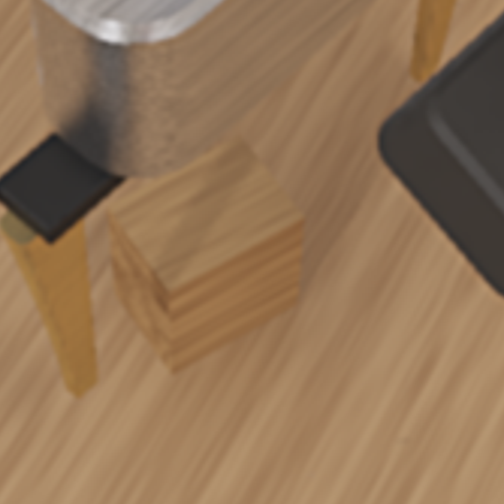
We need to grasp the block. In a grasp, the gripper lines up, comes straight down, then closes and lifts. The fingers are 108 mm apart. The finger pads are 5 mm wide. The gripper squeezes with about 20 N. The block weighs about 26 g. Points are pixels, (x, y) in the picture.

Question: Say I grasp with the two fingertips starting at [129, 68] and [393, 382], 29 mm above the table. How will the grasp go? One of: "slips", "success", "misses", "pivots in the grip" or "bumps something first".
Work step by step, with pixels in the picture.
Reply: Way in: clear.
The fingers overlap it by 13 mm from their tips.
Width at the pads: 26 mm
Once gripped, the pads press on it head-on.
Weight: about 26 g
Center of mass: [205, 256], 13 mm horizontally from the middle of where it's gripped
The pads can hold that.
Answer: success
